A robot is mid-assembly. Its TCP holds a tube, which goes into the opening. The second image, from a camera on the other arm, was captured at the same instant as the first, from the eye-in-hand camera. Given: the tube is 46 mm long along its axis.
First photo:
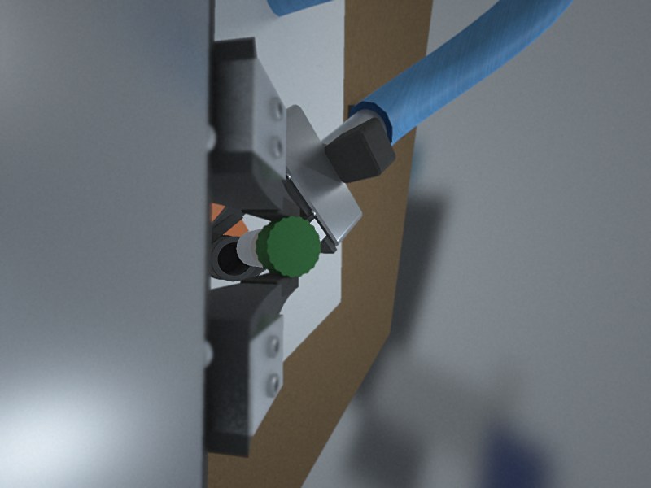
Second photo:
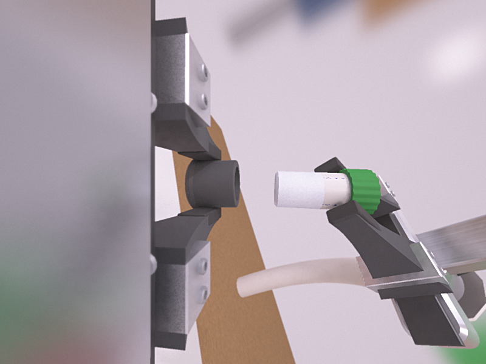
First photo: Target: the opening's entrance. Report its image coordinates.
(235, 258)
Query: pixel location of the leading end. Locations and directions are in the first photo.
(254, 248)
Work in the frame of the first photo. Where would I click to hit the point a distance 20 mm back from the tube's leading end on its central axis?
(268, 247)
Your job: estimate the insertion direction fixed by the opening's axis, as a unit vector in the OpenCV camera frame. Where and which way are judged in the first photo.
[-0.62, 0.00, 0.78]
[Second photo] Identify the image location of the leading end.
(275, 189)
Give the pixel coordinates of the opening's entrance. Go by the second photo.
(237, 183)
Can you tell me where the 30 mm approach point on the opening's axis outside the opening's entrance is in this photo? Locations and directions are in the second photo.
(289, 183)
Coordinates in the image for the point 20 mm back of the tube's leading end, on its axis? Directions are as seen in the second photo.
(313, 190)
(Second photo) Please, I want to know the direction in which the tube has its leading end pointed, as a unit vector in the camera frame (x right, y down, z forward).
[-1.00, -0.04, 0.09]
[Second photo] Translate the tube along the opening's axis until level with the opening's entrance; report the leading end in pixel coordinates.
(235, 188)
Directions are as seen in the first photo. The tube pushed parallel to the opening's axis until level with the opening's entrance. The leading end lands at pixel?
(240, 248)
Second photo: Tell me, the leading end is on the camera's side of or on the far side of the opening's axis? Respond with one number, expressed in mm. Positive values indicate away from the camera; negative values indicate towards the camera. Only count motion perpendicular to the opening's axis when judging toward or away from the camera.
-6.7
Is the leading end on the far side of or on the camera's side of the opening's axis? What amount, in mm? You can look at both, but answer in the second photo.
6.7 mm to the camera's side
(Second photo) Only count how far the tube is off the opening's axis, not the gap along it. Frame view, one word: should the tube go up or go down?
up
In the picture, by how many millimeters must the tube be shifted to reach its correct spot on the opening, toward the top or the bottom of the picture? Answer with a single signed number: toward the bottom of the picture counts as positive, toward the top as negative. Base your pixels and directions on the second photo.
-2.8 mm
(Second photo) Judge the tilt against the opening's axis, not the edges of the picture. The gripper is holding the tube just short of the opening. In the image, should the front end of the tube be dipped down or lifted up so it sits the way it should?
down
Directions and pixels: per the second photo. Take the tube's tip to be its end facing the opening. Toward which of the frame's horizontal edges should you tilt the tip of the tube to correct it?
Toward the bottom edge
